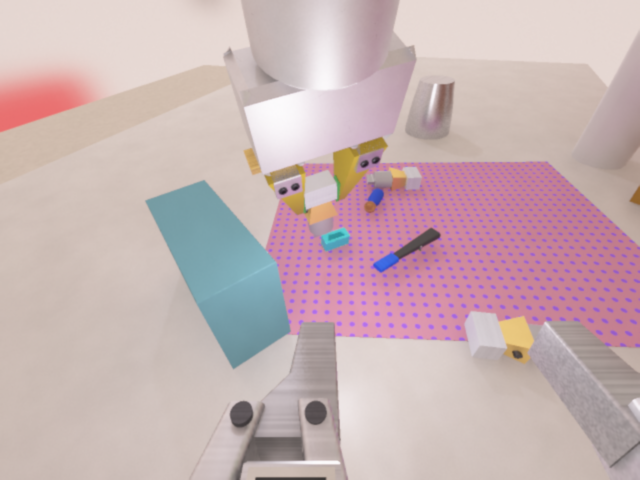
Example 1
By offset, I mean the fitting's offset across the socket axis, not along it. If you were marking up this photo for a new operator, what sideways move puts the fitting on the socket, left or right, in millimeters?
Right, 13.7 mm

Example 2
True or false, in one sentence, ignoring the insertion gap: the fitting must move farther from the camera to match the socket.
True, it must move farther from the camera.

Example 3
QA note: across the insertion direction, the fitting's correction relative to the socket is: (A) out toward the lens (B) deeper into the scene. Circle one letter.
B

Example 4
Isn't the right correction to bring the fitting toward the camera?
No

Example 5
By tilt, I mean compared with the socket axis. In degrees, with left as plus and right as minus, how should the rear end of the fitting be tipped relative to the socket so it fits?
-5.9°

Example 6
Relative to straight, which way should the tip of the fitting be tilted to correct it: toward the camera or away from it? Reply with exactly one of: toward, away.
toward

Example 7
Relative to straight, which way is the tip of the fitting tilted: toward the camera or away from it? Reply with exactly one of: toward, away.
away
